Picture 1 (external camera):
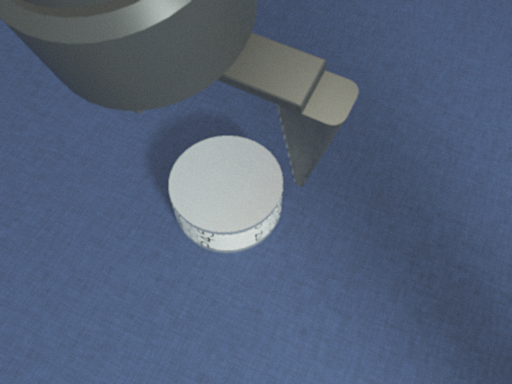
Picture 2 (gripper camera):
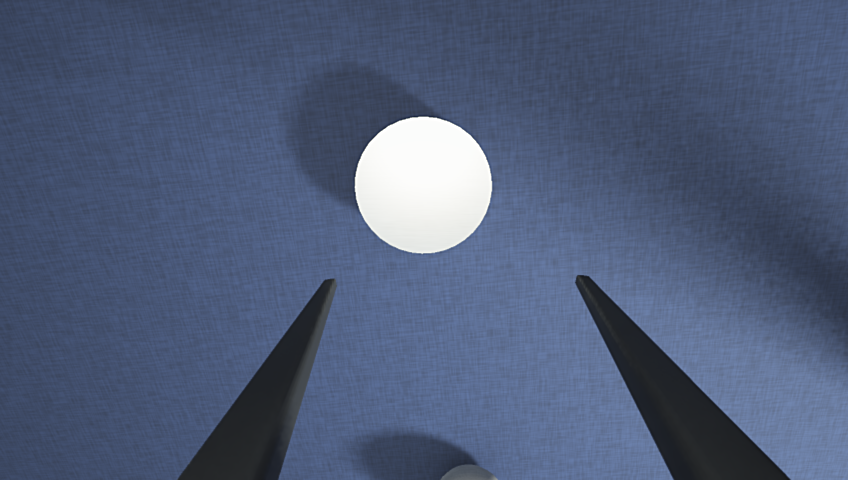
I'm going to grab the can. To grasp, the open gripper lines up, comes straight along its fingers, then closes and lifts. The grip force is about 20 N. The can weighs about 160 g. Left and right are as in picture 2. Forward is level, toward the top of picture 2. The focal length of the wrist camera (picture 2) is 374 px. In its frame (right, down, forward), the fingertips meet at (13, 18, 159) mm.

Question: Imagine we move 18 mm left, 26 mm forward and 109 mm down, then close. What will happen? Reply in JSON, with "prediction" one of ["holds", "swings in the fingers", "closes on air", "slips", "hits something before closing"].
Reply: {"prediction": "holds"}
